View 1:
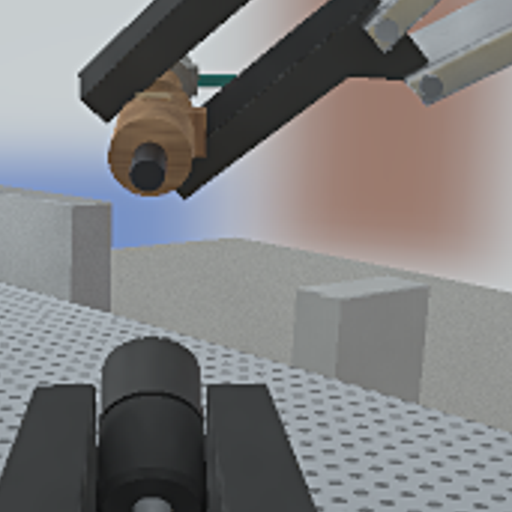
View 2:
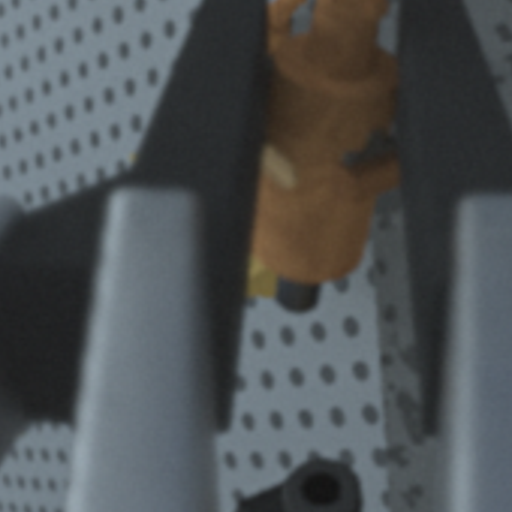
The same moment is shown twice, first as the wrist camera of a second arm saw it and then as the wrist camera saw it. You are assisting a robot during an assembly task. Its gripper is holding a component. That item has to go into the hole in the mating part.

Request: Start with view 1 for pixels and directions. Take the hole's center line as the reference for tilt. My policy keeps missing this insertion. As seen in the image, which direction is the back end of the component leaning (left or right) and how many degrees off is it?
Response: Right, 3 degrees
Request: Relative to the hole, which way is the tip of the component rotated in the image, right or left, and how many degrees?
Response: Left, 3 degrees
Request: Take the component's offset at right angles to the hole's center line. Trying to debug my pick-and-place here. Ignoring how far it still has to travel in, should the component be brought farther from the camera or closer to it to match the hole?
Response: Farther
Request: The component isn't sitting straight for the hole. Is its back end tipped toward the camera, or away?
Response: Away
